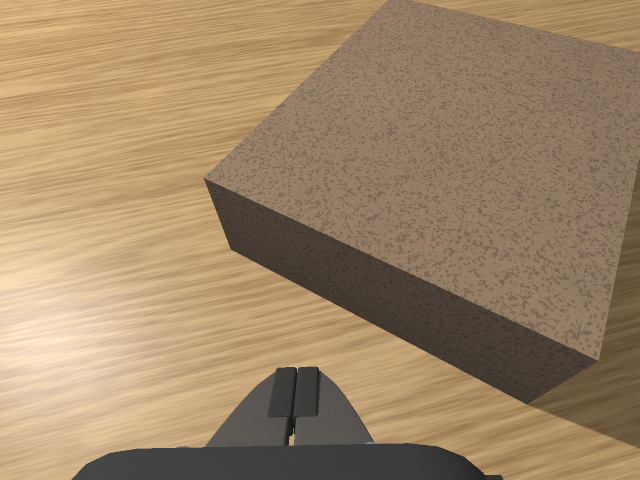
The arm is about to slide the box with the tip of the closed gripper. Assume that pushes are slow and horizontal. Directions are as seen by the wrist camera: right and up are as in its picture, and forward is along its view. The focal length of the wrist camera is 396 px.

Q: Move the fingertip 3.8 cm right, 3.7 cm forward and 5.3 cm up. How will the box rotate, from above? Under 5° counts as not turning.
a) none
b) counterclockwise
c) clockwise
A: a

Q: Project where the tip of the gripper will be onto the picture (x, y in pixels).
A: (398, 211)

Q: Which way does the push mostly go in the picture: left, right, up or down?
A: up

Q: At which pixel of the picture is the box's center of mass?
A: (444, 153)

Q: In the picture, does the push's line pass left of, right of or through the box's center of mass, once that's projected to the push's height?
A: Through it

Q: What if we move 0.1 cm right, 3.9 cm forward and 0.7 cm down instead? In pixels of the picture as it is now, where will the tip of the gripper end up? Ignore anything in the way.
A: (305, 359)
